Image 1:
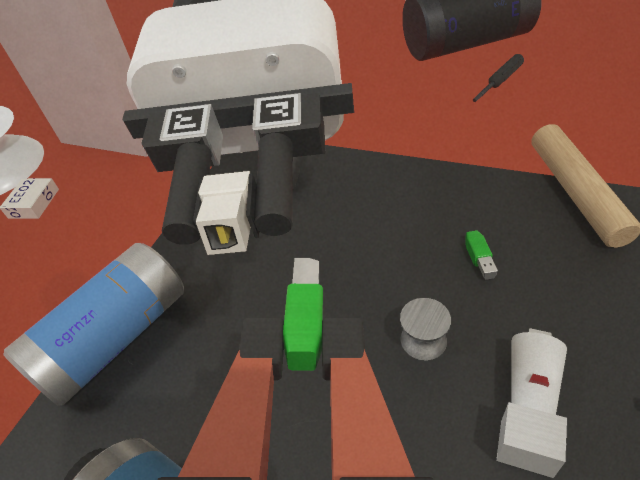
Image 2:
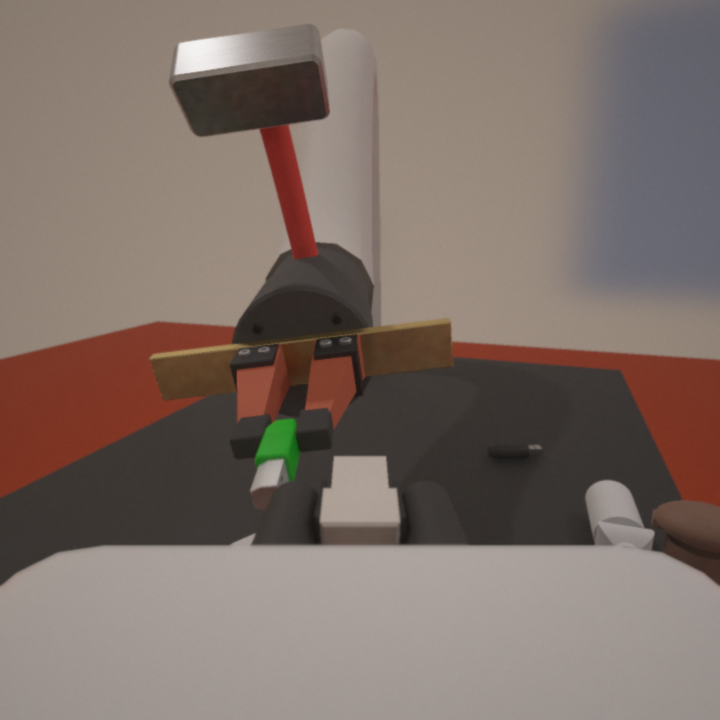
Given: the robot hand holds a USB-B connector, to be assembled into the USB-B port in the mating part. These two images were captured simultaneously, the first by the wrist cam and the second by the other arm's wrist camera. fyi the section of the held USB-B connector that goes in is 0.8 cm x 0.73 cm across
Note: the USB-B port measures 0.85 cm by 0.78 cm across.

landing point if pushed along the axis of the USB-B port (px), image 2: (261, 513)
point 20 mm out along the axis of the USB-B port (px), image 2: (360, 434)
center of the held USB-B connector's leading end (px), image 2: (265, 499)
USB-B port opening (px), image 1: (221, 236)
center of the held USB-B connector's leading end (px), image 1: (307, 267)
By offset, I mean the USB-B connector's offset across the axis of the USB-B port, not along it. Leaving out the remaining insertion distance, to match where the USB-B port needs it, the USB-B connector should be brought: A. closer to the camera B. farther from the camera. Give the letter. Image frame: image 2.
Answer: A
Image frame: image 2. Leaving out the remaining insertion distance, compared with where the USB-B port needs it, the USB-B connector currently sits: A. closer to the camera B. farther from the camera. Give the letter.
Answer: B
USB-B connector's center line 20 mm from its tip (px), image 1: (304, 317)
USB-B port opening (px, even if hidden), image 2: (360, 478)
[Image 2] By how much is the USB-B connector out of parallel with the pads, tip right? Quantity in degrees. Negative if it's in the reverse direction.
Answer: -1
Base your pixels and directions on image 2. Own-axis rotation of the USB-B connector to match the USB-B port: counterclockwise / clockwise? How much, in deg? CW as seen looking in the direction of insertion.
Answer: 7° counterclockwise
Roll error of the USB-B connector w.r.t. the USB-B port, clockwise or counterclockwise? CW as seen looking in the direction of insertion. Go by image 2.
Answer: clockwise
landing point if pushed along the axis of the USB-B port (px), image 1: (307, 255)
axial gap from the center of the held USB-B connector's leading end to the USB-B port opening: 5.4 mm
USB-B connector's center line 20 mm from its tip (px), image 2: (278, 455)
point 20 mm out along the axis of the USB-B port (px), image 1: (209, 283)
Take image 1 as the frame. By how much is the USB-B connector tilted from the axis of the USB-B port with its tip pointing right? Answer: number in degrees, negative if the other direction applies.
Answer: 1
